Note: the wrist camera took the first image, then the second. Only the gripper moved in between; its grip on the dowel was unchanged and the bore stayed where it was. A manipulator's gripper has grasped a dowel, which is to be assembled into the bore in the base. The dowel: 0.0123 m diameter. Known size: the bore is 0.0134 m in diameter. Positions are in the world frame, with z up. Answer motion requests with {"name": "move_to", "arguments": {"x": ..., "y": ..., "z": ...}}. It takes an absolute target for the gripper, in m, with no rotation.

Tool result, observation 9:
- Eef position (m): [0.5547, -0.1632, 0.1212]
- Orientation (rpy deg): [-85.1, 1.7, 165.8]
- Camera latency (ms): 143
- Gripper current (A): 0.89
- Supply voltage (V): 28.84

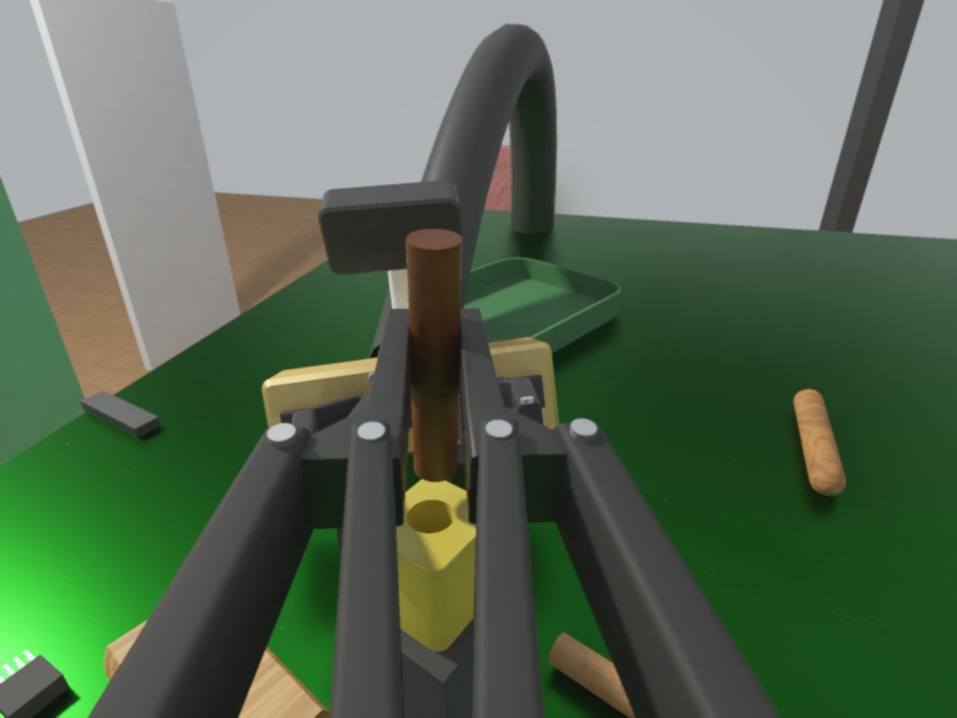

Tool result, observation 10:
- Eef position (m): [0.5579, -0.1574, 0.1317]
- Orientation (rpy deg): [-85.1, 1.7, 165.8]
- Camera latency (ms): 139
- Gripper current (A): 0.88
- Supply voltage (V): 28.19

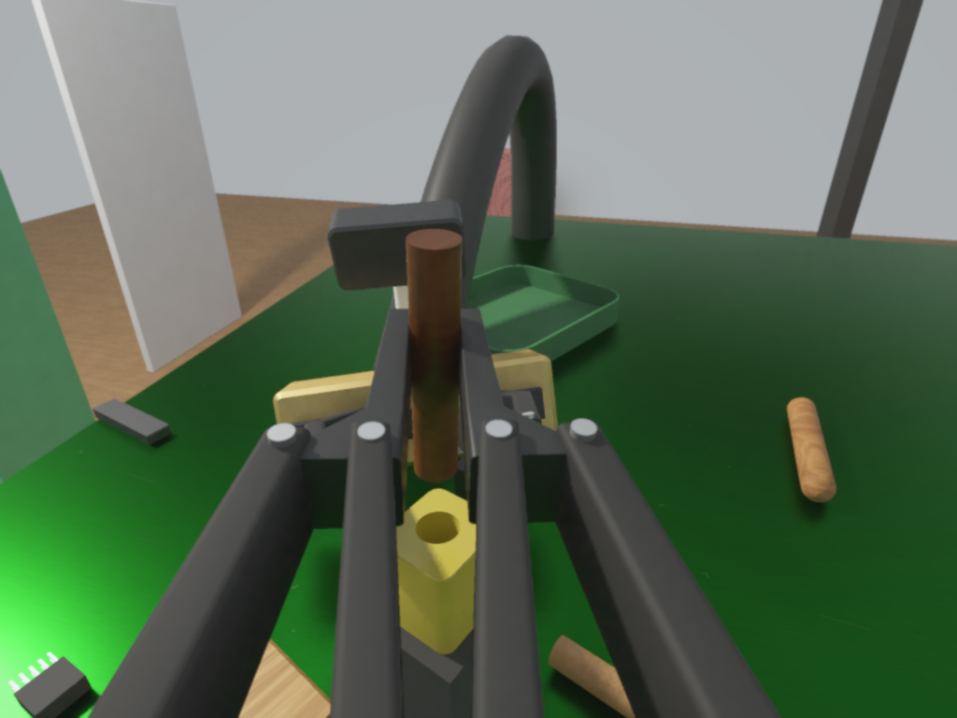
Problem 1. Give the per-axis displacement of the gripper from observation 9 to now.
[0.0032, 0.0058, 0.0105]

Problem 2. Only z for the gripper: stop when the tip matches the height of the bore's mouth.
{"name": "move_to", "arguments": {"x": 0.5579, "y": -0.1574, "z": 0.1110}}
